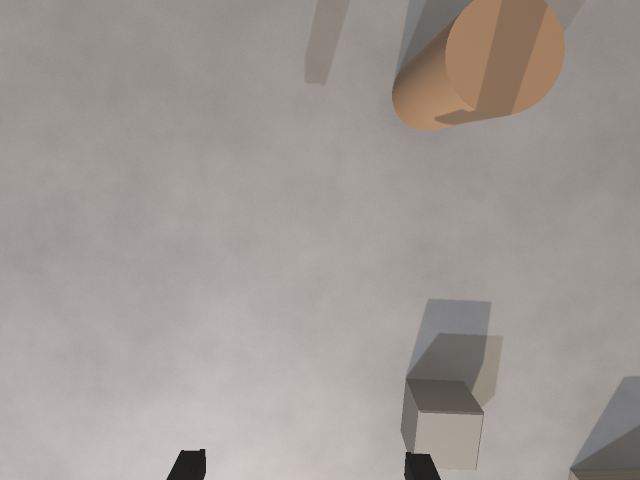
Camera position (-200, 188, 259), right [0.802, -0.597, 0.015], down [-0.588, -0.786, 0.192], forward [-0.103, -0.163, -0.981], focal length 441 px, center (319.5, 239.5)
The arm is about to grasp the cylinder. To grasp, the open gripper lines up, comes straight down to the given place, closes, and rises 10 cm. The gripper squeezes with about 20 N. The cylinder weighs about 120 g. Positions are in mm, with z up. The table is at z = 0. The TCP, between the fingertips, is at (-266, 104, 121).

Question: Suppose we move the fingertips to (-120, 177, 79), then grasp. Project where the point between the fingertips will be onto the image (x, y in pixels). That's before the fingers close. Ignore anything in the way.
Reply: (496, 50)

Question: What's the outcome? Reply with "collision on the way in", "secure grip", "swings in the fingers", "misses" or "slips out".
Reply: secure grip

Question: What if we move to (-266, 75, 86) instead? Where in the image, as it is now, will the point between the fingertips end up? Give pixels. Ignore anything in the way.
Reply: (345, 451)
